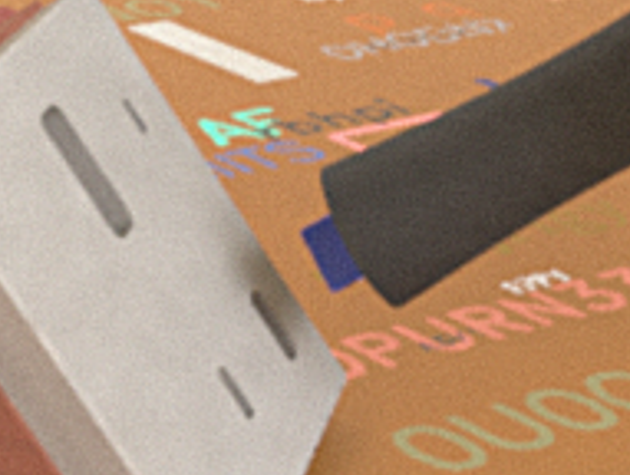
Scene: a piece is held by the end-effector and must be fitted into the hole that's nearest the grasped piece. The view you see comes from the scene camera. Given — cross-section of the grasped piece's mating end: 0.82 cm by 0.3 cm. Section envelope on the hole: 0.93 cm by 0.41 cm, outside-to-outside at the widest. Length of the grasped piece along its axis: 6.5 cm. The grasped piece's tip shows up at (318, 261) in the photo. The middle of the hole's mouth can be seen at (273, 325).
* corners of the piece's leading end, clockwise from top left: (299, 232), (306, 230), (337, 290), (330, 292)
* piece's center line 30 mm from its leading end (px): (554, 131)
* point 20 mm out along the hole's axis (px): (421, 244)
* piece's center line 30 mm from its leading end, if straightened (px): (550, 130)
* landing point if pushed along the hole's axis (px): (253, 297)
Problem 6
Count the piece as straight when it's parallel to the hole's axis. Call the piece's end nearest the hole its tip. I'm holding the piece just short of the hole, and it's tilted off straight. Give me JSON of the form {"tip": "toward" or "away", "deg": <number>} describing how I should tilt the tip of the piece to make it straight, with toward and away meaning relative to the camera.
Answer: {"tip": "away", "deg": 3.0}
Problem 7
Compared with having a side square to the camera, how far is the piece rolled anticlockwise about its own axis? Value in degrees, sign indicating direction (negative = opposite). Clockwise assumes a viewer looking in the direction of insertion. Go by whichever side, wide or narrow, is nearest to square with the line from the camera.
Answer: -3.5
